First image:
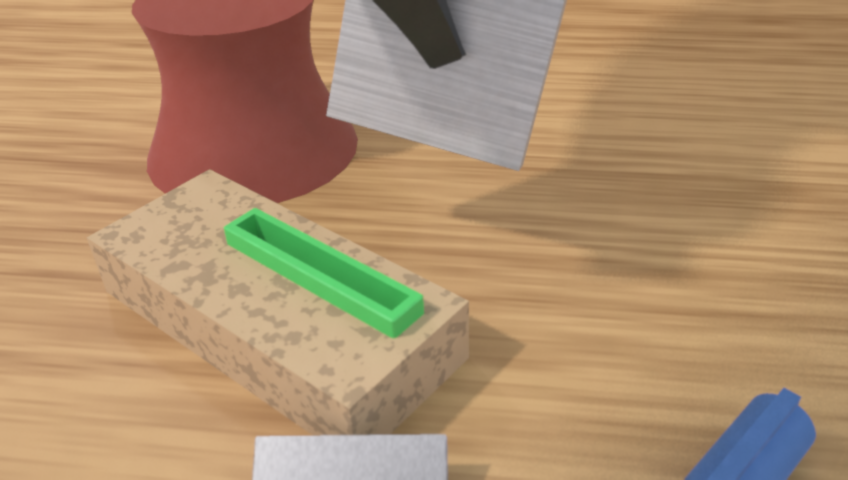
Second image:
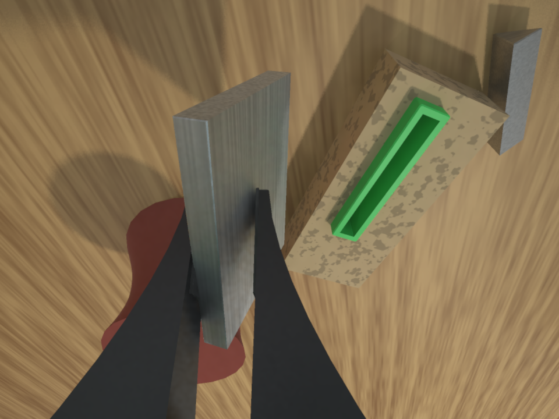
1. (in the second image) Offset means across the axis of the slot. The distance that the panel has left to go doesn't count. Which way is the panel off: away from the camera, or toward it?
toward

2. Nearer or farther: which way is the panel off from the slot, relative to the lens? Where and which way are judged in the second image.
Nearer

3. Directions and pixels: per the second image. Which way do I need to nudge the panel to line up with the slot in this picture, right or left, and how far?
Right, 31.7 mm

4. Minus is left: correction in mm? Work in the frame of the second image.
31.7 mm

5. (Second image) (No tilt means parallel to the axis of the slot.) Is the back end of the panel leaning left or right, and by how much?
Left, 15°

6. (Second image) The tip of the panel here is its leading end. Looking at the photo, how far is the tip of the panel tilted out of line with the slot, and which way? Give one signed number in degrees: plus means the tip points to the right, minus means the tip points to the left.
15°

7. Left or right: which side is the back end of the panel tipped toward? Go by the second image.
Left

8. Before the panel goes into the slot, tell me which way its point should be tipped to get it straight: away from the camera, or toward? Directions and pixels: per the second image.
Toward

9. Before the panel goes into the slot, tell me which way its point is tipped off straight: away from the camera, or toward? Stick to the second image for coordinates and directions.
Away

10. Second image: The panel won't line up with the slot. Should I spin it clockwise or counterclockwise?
Spin it 21° clockwise.

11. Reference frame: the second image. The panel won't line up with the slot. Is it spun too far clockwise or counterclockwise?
It's spun 21° too far counterclockwise.
